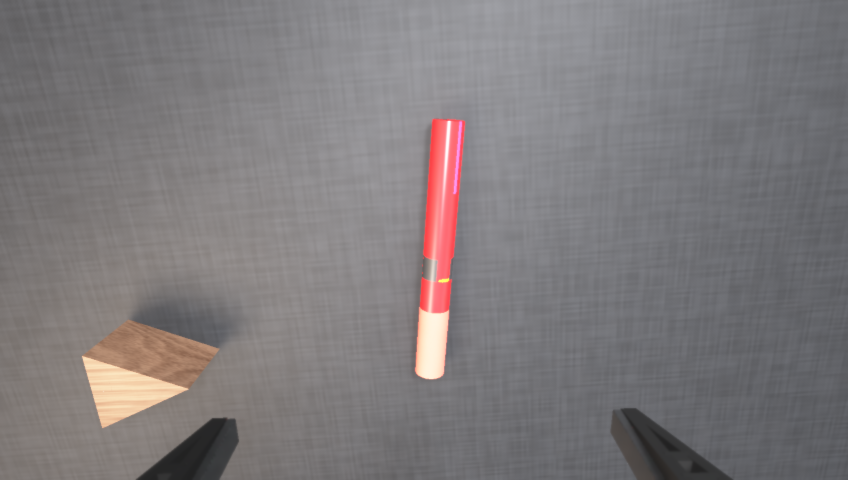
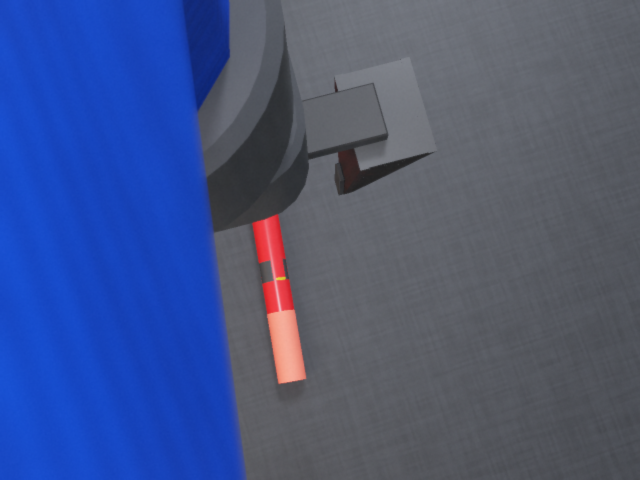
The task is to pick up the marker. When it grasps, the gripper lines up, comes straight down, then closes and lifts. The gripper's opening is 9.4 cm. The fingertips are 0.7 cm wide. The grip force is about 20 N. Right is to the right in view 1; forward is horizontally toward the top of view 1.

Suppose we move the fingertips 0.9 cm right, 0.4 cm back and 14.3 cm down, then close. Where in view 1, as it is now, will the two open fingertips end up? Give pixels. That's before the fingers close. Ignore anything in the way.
(349, 256) and (524, 252)

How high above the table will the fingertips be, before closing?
0.5 cm

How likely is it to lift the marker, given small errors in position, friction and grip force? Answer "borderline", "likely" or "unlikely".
likely
